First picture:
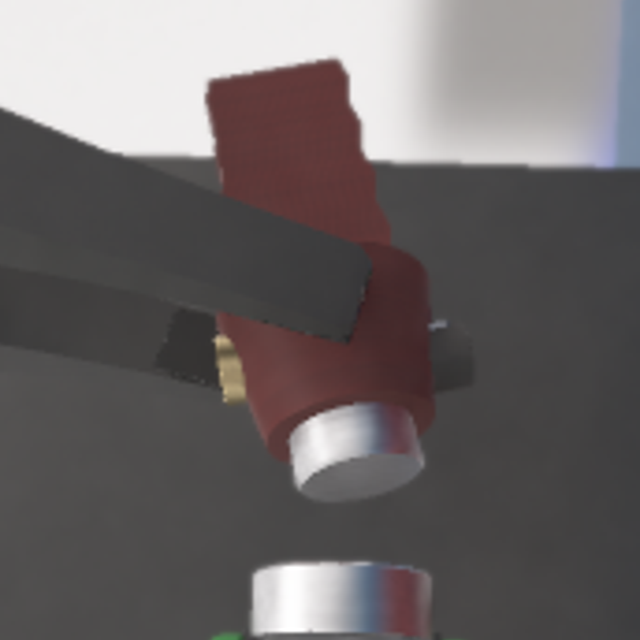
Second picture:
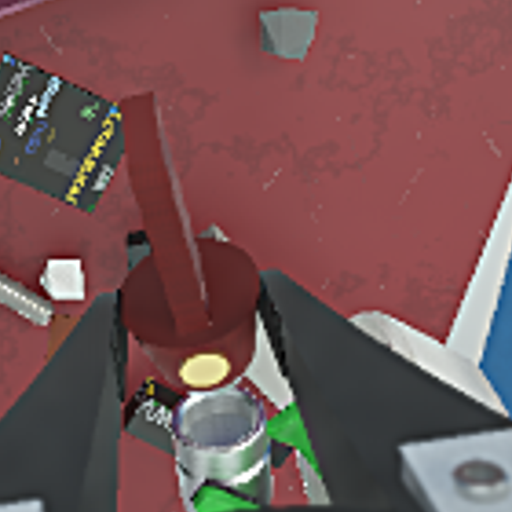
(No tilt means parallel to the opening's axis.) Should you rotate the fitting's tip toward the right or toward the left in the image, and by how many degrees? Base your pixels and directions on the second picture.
Toward the left, 6°
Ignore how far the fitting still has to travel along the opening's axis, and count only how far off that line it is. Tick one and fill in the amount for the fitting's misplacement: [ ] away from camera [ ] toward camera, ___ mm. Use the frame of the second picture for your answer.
Away from camera, 2.1 mm
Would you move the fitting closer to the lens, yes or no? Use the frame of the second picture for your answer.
Yes
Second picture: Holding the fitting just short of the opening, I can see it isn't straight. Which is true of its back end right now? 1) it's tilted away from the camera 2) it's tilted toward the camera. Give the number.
2
